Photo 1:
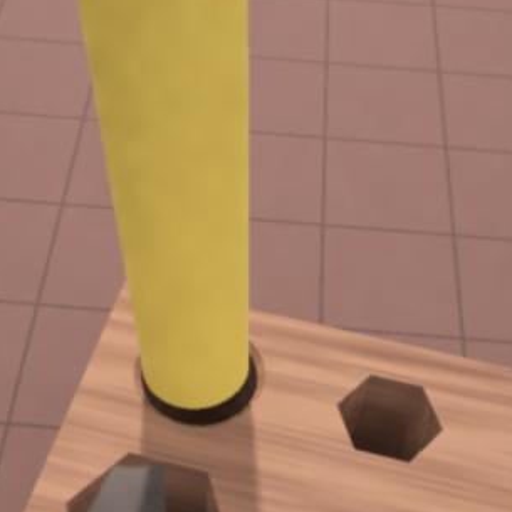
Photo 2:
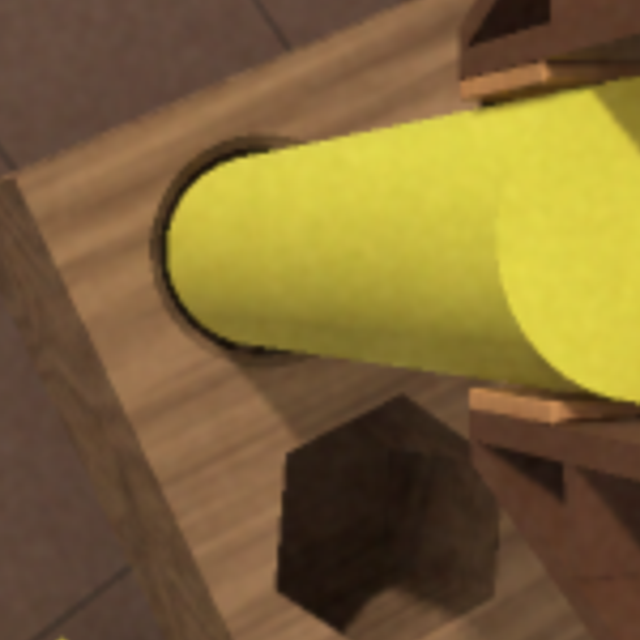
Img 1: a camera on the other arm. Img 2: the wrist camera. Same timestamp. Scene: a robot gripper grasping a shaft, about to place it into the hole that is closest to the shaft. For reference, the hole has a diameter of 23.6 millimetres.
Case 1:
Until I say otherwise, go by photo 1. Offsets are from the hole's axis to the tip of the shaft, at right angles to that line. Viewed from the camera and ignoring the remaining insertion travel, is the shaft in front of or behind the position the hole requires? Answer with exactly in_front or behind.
behind

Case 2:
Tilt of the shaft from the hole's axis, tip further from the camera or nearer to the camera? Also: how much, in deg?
nearer, 1°

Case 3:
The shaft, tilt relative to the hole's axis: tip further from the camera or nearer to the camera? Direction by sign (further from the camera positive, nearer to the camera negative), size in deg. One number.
-1

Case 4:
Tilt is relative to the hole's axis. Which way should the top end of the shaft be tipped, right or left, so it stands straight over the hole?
It should be tipped right.

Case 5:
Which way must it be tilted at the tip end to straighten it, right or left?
left

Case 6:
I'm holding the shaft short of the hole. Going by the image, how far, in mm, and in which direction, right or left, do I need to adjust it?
0.8 mm, right
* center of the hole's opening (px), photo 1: (199, 372)
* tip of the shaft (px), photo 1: (195, 364)
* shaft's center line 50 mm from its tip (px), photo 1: (177, 158)
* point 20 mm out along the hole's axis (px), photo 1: (200, 306)
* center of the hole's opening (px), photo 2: (266, 251)
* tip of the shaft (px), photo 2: (261, 250)
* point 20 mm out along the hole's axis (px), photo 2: (319, 245)
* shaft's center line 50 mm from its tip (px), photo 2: (386, 247)
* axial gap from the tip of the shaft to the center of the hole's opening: 1.7 mm
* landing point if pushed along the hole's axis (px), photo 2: (257, 251)
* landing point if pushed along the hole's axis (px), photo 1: (195, 369)

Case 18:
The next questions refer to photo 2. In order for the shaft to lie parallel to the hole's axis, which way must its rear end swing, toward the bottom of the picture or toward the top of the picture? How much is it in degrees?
up, 1°
